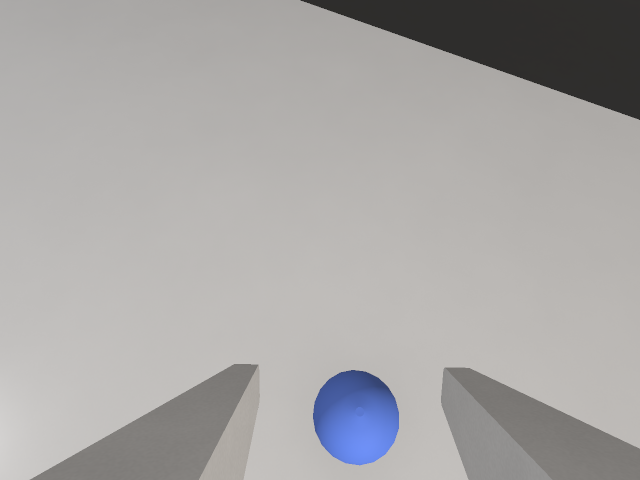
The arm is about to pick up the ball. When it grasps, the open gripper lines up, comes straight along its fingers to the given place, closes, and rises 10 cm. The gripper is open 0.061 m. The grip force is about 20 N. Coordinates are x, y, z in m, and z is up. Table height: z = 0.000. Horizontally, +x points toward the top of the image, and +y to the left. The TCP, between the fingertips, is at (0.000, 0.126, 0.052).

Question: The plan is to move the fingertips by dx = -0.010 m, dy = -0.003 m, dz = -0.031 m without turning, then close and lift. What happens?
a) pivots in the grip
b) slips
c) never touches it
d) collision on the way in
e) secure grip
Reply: e

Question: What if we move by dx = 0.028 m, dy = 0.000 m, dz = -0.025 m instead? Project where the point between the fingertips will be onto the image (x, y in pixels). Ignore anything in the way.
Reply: (343, 323)

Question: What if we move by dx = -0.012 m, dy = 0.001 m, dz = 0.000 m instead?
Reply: (348, 422)

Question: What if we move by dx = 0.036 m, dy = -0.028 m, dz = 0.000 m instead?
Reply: (421, 283)
